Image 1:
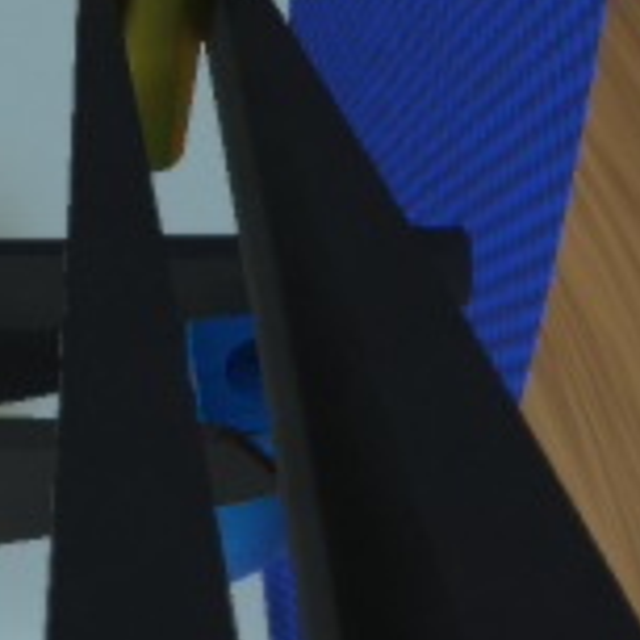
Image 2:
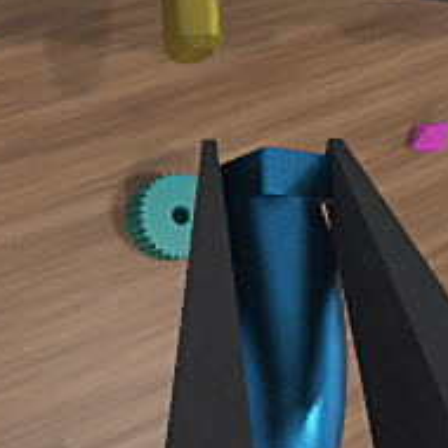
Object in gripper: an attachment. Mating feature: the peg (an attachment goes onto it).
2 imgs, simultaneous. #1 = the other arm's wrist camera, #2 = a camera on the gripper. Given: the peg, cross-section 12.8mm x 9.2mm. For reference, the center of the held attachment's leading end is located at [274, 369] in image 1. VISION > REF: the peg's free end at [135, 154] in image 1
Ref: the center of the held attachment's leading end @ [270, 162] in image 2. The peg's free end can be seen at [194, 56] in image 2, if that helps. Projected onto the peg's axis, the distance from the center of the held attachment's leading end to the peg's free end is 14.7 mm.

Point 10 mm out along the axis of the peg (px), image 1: [129, 199]
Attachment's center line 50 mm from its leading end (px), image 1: [221, 498]
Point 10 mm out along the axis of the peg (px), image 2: [198, 109]
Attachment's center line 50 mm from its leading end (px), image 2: [276, 403]
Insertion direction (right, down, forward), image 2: [-0.07, -0.95, 0.32]
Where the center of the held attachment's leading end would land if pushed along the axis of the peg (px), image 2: [263, 95]
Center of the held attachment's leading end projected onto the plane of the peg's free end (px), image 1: [294, 310]
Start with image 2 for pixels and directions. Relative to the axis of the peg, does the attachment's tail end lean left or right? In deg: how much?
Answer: Left, 3.9°
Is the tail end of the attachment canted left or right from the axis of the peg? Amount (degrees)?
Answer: Left, 3.9°
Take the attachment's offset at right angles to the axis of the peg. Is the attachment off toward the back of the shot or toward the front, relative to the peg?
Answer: Toward the back
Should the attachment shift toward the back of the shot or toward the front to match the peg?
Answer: Toward the front
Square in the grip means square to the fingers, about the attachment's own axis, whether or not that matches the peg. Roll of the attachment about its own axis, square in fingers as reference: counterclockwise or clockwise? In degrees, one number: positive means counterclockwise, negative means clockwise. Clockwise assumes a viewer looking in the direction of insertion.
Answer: -27.5
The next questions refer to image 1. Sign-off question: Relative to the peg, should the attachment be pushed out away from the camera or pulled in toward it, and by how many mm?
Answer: Out away from the camera, 19.6 mm
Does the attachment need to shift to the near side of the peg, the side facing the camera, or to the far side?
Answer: far
